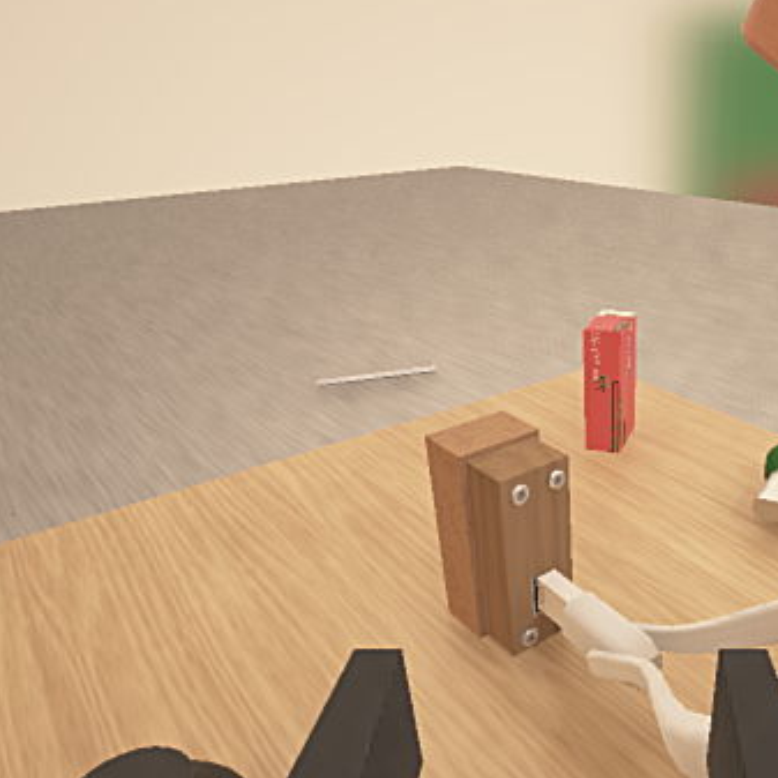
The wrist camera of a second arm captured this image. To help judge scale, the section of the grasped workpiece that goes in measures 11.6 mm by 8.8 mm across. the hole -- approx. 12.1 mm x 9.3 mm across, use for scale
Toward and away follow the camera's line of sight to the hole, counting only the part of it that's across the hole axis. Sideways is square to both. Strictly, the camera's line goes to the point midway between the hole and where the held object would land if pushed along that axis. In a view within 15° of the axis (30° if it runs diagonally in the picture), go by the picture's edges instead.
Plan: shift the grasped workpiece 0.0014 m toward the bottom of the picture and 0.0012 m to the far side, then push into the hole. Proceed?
Not yet. Swing the grasped workpiece's tail end 2° toward the top of the picture and 3° to the near side, pivoting on its leading end. Then make that move, and push it straight in.
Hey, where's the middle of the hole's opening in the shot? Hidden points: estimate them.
[543, 592]
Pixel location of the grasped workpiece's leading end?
[545, 588]
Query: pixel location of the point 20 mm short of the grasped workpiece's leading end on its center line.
[587, 622]
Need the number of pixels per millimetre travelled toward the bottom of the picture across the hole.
3.3
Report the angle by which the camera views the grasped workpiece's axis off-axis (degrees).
52
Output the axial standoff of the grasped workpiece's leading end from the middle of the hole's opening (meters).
0.0005
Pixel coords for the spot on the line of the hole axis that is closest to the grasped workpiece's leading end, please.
[544, 593]
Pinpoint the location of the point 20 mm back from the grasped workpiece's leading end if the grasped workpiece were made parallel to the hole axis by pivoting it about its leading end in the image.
[587, 618]
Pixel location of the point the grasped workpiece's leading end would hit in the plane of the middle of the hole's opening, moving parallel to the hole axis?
[544, 587]
